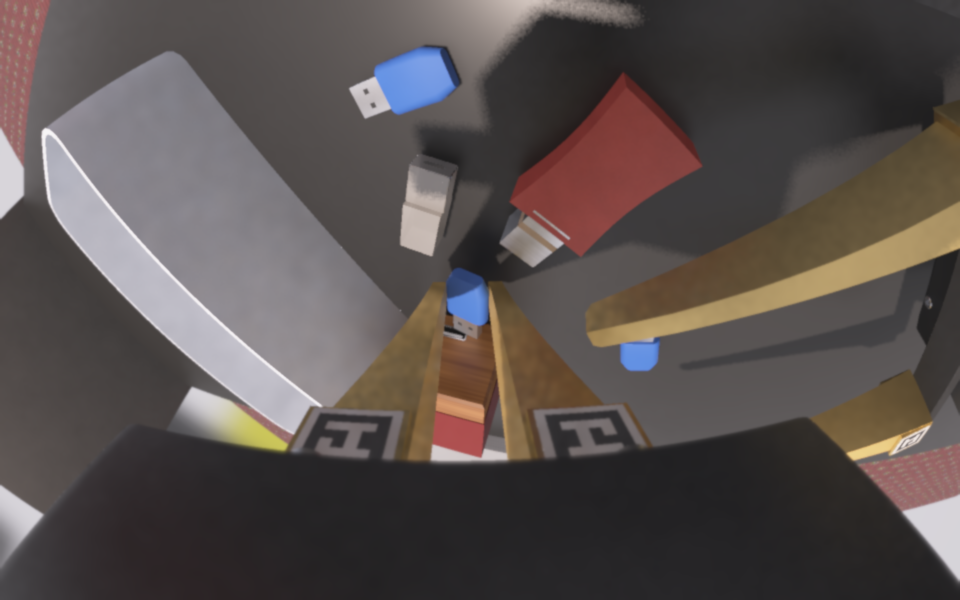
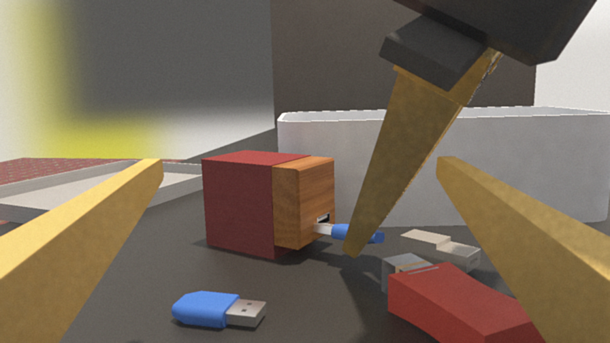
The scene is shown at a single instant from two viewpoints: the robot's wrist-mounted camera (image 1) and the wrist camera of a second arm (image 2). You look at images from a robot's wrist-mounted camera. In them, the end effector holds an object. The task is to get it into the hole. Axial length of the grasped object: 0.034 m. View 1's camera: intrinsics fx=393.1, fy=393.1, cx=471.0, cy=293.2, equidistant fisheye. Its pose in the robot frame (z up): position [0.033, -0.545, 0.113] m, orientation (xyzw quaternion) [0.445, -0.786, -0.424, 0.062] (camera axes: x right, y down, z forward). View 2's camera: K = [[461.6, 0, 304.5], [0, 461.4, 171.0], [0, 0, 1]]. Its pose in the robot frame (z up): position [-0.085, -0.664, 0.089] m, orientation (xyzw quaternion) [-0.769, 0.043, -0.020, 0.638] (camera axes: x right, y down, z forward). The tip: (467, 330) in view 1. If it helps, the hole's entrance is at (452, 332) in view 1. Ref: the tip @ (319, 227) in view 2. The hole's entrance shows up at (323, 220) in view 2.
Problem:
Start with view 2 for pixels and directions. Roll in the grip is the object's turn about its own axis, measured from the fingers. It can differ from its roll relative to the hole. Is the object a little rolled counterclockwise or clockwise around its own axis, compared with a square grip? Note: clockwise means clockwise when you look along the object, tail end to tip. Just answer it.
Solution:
Clockwise
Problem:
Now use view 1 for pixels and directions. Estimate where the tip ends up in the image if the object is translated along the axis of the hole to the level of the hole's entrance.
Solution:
(467, 331)
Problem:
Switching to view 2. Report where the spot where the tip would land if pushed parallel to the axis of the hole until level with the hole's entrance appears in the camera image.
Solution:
(317, 227)
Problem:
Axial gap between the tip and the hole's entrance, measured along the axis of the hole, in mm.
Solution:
1.0 mm
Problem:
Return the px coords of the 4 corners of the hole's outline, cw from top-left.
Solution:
(317, 218), (329, 213), (329, 221), (317, 227)
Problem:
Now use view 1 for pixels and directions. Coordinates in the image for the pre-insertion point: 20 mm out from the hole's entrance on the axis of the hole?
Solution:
(450, 303)
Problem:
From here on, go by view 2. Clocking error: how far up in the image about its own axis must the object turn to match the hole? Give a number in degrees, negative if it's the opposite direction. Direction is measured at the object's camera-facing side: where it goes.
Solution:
-15
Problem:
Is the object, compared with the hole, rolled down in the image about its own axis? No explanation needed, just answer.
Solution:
No
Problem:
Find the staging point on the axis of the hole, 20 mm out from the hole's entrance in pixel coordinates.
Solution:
(357, 225)
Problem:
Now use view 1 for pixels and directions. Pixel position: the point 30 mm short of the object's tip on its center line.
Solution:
(467, 284)
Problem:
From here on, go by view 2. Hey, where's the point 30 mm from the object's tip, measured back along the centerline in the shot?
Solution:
(371, 236)
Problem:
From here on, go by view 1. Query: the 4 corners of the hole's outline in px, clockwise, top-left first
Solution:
(441, 324), (467, 331), (464, 339), (437, 333)
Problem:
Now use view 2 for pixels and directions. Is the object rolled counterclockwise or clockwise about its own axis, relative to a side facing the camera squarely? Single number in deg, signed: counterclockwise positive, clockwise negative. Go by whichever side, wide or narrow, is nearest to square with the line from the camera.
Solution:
6
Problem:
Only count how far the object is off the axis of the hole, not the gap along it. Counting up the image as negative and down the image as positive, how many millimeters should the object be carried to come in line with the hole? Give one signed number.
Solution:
-4.3 mm
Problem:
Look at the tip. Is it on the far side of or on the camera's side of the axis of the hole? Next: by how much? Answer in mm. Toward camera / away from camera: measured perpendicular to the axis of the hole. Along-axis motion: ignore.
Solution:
Camera's side, 5.3 mm
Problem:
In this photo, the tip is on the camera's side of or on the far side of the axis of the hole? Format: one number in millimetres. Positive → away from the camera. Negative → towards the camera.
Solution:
-5.3
